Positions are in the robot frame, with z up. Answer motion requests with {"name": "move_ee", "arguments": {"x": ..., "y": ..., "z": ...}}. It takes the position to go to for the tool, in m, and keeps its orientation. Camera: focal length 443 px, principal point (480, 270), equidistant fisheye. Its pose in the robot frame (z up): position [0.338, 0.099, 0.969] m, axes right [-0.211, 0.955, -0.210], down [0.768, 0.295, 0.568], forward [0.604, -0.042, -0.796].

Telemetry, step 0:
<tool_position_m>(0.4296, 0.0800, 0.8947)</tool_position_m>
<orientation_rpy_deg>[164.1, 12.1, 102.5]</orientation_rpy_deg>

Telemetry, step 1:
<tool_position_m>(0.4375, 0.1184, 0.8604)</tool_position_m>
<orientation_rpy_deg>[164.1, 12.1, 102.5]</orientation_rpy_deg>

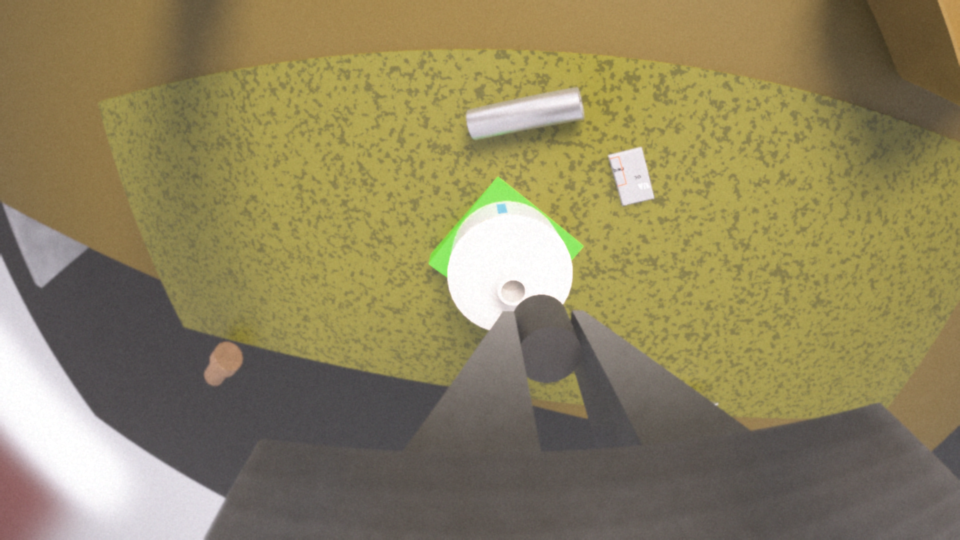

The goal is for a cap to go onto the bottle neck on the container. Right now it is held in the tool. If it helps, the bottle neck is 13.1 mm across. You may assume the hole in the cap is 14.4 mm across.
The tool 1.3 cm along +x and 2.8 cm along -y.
{"name": "move_ee", "arguments": {"x": 0.4505, "y": 0.0904, "z": 0.8604}}

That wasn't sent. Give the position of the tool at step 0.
(0.4296, 0.0800, 0.8947)

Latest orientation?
[164.1, 12.1, 102.5]

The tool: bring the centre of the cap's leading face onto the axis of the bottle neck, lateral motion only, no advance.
{"name": "move_ee", "arguments": {"x": 0.4437, "y": 0.1137, "z": 0.8631}}
